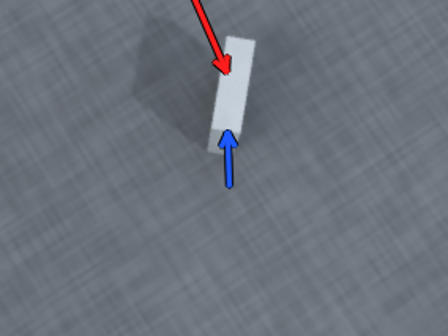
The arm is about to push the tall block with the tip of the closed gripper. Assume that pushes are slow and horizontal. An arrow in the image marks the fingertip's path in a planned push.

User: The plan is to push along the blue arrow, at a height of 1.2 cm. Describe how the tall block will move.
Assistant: It slides along with almost no turn.
